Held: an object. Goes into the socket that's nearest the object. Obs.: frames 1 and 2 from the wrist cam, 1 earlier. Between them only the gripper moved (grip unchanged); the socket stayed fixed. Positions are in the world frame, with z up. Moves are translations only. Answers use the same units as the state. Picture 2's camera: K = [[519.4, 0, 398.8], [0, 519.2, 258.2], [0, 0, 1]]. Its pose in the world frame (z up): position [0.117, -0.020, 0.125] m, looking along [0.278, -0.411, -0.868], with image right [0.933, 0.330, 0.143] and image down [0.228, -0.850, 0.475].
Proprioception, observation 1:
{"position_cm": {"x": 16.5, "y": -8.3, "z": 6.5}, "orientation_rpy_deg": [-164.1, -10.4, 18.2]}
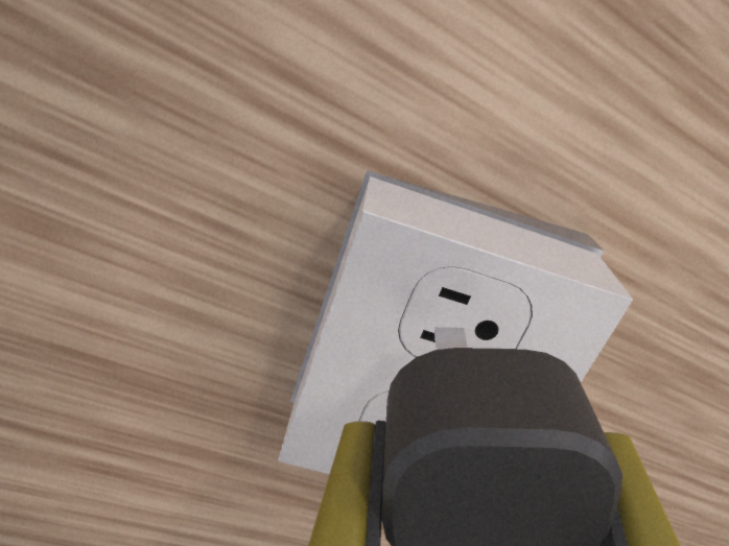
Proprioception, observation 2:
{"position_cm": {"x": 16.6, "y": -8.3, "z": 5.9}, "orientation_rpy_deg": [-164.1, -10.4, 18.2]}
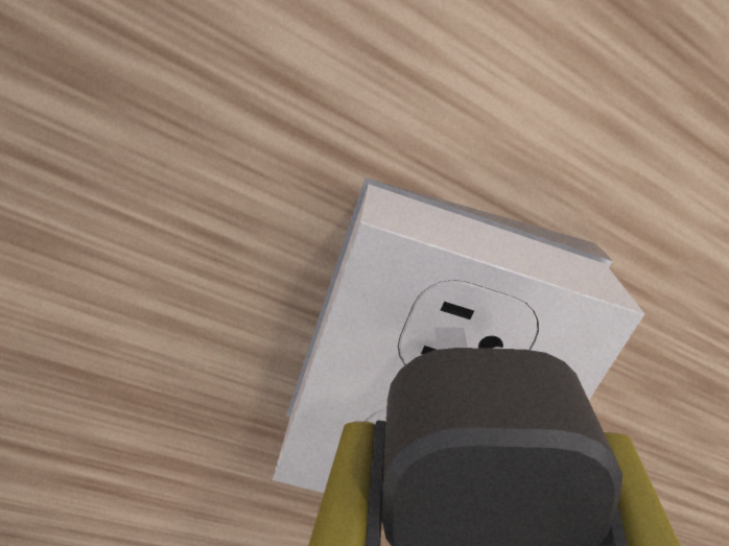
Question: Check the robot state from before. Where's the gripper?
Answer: {"x": 16.6, "y": -8.3, "z": 5.9}
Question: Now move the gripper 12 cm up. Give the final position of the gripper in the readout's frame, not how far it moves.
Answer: {"x": 16.6, "y": -8.3, "z": 17.9}
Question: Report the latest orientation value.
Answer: [-164.1, -10.4, 18.2]
